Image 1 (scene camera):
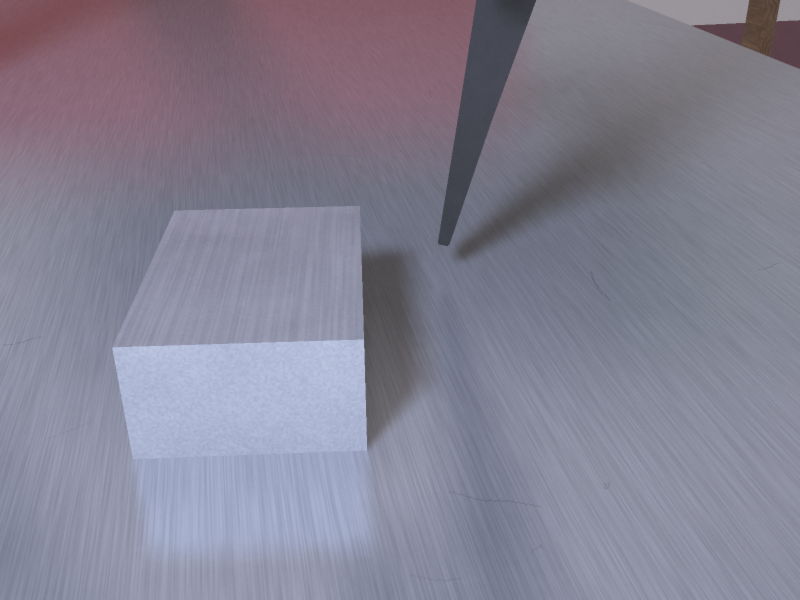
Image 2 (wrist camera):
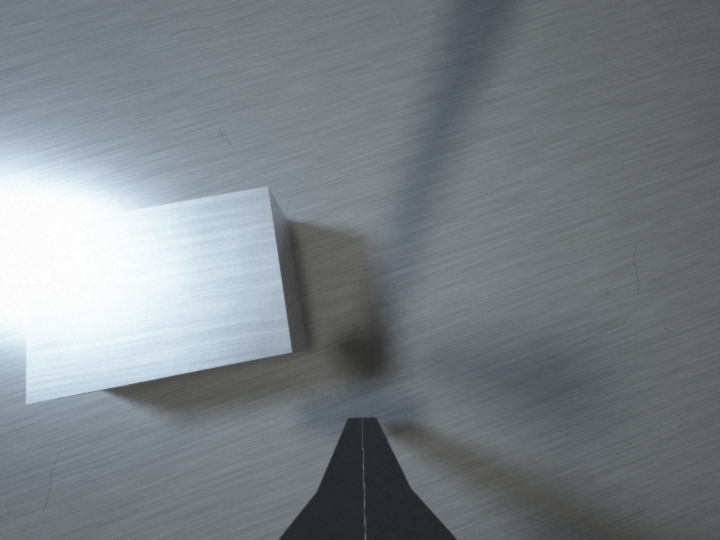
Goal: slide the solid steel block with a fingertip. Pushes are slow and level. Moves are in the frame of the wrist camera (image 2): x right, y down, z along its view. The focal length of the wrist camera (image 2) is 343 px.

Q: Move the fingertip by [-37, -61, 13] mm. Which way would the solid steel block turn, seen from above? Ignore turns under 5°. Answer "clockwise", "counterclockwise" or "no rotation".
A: counterclockwise
